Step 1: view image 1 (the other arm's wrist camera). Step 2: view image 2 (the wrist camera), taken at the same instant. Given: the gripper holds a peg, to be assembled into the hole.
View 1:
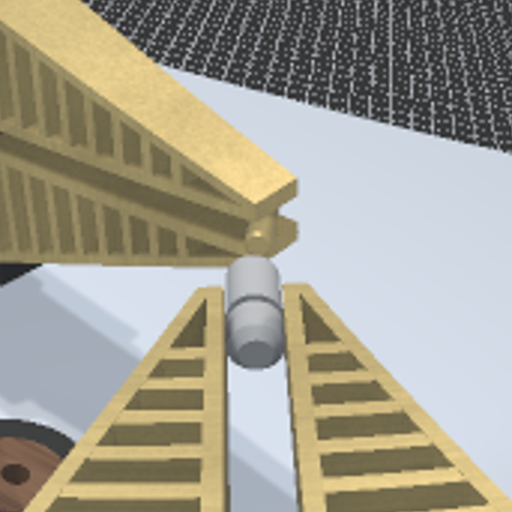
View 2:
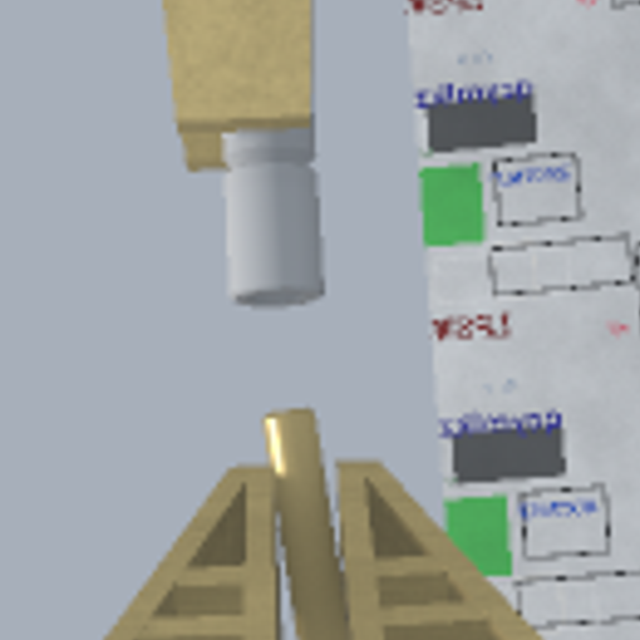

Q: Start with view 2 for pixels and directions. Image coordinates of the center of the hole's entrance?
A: (277, 298)
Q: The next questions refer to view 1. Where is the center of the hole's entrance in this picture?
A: (252, 276)
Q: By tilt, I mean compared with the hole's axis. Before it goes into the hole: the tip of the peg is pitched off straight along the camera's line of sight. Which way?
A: Toward the lens
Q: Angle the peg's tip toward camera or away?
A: away
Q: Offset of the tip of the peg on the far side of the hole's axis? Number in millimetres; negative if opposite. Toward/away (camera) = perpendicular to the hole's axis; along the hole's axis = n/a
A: +0.4
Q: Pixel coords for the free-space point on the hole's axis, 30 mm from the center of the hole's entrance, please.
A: (249, 198)
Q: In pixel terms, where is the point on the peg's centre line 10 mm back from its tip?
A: (262, 223)
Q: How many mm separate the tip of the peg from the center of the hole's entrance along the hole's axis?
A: 11.6 mm
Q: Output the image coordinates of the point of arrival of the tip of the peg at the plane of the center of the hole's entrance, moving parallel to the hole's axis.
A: (259, 277)
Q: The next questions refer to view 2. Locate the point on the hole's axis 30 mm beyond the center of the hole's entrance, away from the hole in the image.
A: (294, 587)
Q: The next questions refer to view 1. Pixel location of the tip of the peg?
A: (257, 245)
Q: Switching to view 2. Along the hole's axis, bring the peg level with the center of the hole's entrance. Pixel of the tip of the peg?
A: (281, 300)
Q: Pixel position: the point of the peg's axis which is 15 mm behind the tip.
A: (310, 553)
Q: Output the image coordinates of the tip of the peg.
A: (287, 410)
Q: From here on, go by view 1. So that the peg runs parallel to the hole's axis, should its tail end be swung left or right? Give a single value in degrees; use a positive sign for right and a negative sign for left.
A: -7
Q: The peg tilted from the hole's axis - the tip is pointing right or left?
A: left
